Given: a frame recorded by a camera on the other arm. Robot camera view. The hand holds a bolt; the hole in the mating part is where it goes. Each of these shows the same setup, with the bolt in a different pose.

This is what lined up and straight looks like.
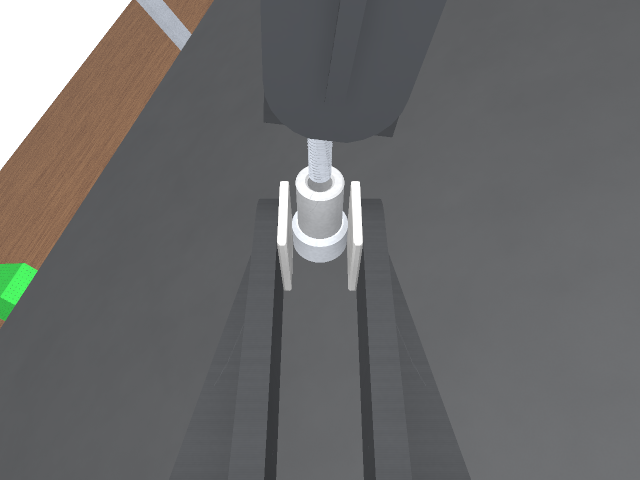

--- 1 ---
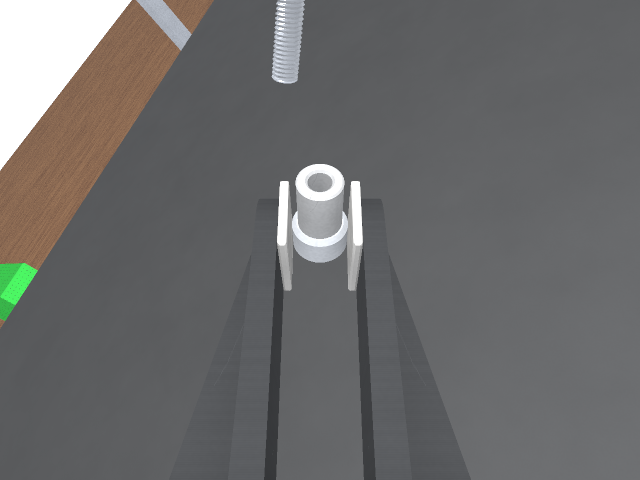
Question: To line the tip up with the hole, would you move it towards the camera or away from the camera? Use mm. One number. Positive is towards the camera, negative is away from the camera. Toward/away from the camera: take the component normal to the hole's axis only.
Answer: 5.7

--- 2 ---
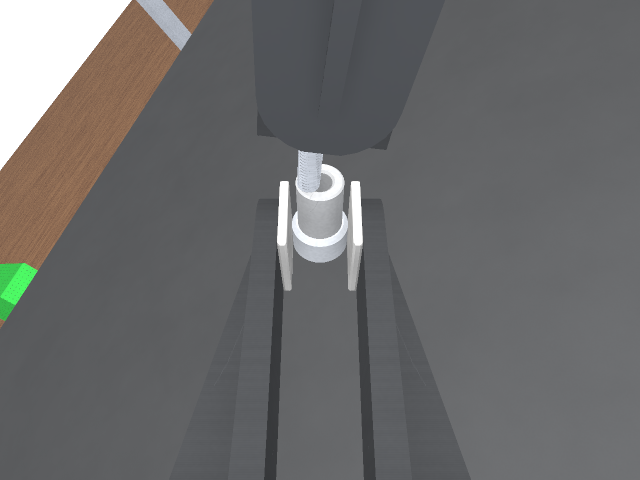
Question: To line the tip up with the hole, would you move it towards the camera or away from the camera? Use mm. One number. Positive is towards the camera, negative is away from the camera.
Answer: -1.8
